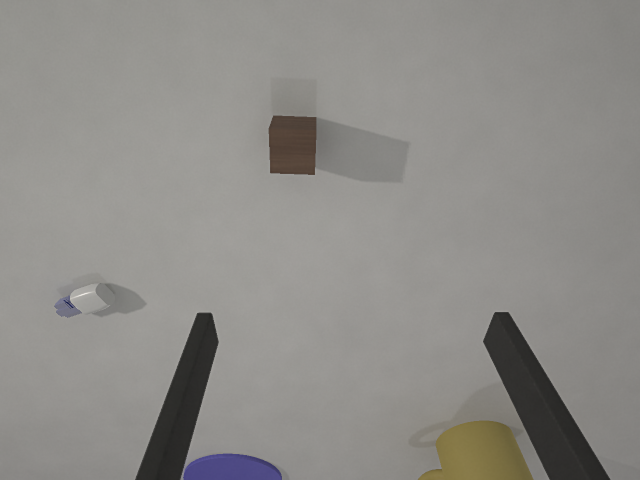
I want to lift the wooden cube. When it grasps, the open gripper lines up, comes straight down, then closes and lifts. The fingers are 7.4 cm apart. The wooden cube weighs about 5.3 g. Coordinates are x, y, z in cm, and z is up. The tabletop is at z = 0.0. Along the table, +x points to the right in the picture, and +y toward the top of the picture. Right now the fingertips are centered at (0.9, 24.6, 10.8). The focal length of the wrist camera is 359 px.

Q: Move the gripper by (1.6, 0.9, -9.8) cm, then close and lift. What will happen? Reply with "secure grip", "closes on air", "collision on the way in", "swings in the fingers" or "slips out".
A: collision on the way in

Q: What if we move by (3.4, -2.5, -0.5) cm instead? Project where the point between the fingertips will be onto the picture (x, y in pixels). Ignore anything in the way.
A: (451, 368)

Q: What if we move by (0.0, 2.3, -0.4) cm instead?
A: (355, 250)

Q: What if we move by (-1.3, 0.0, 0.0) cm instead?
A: (306, 327)

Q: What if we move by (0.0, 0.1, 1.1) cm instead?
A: (356, 360)

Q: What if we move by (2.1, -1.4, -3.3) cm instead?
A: (400, 285)

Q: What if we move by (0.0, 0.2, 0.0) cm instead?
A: (352, 322)

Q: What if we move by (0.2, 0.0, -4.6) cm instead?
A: (348, 234)
